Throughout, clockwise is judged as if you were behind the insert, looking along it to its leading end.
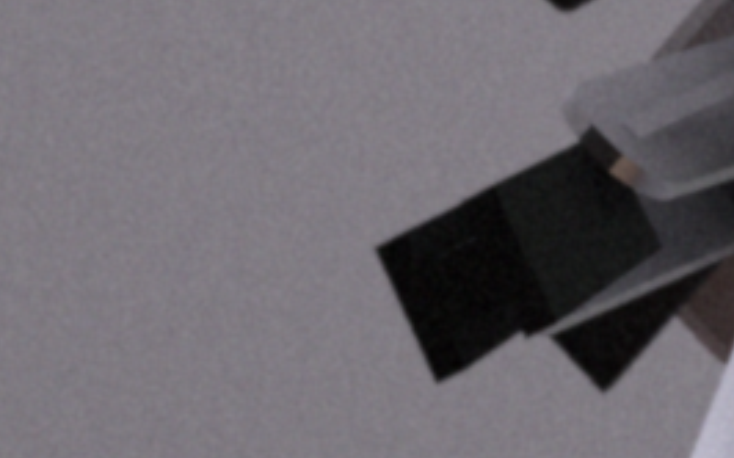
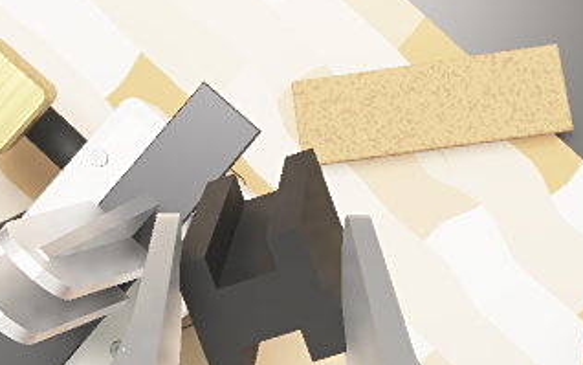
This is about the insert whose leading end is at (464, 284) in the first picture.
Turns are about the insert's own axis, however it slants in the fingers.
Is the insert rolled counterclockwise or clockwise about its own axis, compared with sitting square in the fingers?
Counterclockwise
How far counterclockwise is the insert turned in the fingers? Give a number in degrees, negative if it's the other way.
21
